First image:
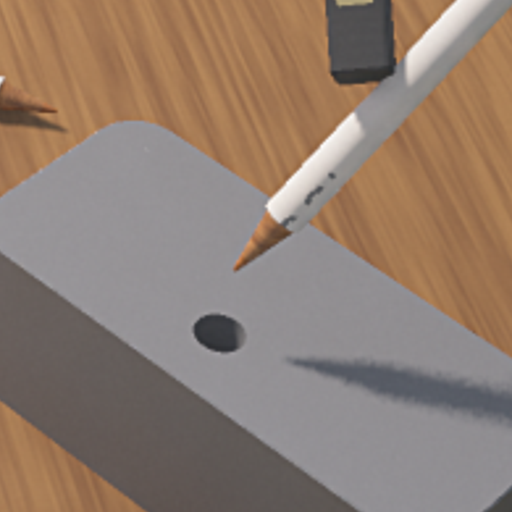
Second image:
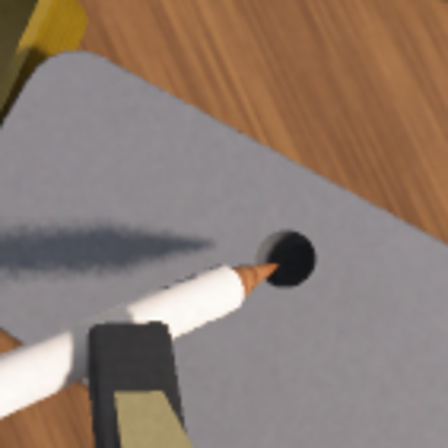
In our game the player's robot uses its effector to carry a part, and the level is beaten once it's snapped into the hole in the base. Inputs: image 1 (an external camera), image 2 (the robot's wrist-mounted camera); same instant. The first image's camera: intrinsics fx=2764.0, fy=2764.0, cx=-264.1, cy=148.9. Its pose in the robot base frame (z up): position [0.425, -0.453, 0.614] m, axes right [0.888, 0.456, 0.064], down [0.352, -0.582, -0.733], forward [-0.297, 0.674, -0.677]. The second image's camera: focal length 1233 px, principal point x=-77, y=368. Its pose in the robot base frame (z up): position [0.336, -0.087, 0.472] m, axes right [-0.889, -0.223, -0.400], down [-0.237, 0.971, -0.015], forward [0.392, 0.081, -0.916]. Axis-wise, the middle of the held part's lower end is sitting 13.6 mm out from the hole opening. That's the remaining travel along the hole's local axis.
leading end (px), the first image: x=234, y=270
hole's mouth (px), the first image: x=219, y=333
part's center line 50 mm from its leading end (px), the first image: x=428, y=63
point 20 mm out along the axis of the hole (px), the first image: x=240, y=253
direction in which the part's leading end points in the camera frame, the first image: [-0.58, 0.72, 0.38]
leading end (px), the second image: x=275, y=265
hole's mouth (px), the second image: x=285, y=259
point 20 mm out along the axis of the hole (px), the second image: x=268, y=246
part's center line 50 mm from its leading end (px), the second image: x=45, y=366
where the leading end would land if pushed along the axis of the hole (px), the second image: x=286, y=273
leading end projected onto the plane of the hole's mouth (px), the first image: x=220, y=324
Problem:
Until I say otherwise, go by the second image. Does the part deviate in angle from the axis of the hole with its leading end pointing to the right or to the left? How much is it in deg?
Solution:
right, 28 deg
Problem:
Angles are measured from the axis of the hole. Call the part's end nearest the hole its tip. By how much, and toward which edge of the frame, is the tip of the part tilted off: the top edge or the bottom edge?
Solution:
19° toward the top edge
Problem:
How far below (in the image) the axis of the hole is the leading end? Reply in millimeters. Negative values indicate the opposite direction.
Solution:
2.3
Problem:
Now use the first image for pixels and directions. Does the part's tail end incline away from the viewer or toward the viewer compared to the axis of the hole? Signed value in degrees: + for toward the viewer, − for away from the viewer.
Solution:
-24
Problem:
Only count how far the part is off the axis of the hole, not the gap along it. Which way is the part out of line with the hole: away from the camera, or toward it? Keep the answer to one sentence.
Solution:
It is out of line away from the camera.
